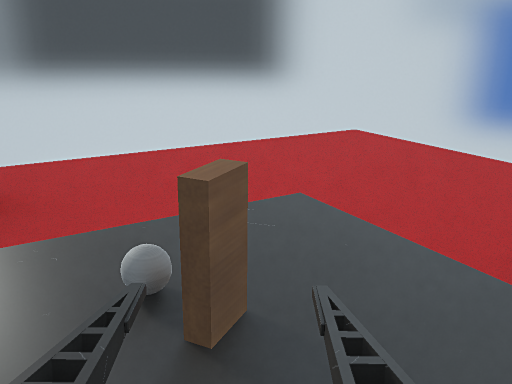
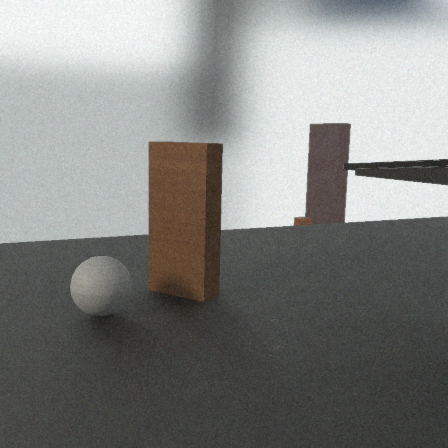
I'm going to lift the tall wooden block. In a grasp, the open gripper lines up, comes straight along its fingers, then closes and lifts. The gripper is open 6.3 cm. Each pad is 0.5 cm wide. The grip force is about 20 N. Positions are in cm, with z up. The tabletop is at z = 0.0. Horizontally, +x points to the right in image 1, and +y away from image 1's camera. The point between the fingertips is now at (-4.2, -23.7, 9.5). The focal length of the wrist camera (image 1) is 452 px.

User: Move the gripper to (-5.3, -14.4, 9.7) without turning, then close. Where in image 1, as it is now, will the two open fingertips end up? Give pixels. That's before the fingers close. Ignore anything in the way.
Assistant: (162, 203) and (272, 205)

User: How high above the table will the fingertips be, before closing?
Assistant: 9.7 cm

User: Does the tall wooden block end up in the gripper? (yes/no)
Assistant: no
